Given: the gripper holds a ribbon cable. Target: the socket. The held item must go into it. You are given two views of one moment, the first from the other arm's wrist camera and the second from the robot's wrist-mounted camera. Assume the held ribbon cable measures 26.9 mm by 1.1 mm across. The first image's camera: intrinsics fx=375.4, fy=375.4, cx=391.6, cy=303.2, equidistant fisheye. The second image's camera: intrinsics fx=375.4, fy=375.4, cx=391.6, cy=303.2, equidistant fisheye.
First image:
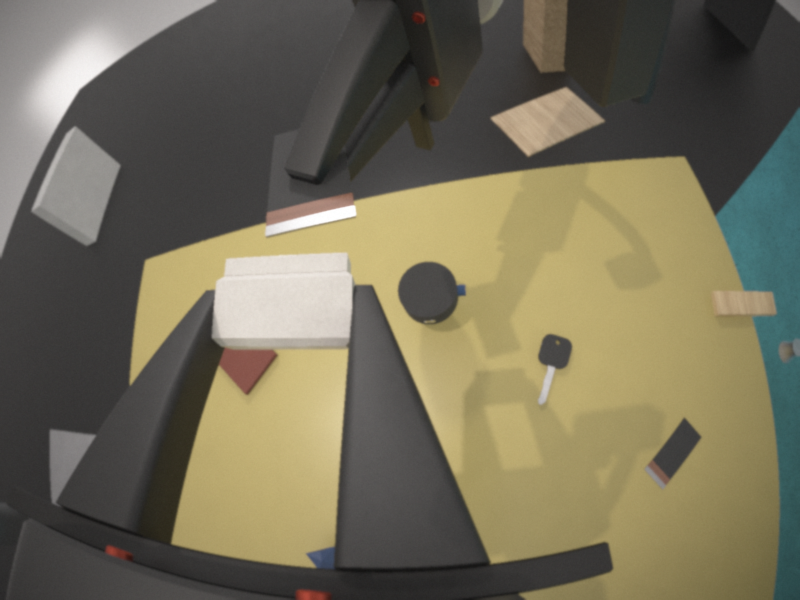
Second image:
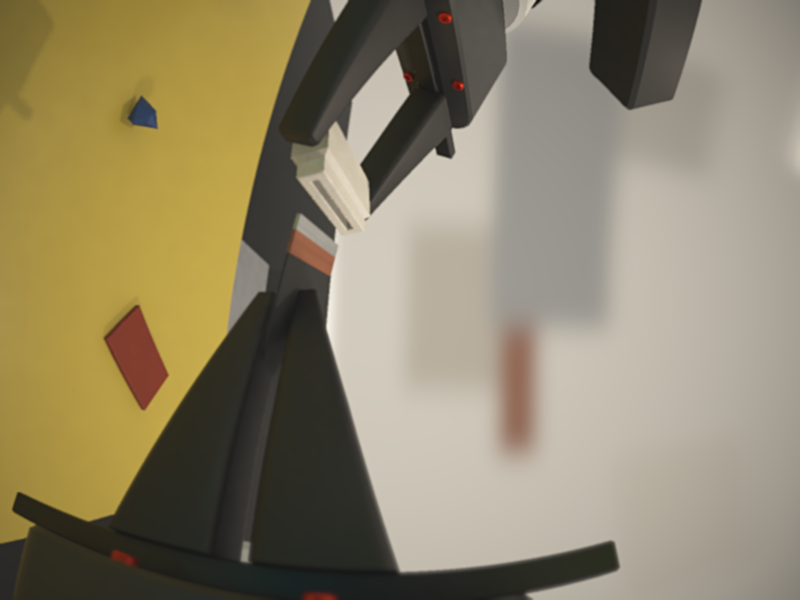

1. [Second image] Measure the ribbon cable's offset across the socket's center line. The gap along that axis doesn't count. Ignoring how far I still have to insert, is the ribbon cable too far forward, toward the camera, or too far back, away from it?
It's too far forward.
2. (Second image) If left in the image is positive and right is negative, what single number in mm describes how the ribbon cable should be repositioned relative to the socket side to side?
-3.9 mm
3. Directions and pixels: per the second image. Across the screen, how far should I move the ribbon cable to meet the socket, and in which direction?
3.9 mm to the right
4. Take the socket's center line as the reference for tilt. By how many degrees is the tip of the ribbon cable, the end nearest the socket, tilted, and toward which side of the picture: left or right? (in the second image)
13° to the right
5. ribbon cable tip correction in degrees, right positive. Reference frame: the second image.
-13
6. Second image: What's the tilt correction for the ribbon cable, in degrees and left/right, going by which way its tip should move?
13° left
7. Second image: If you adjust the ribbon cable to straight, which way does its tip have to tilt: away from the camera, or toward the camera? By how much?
Away from the camera, 17 degrees
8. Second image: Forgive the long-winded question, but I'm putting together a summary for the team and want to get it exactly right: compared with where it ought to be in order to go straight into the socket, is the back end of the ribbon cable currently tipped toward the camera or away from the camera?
Away
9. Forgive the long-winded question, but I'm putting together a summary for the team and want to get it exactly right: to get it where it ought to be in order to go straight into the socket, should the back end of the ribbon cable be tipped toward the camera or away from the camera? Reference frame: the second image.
Toward
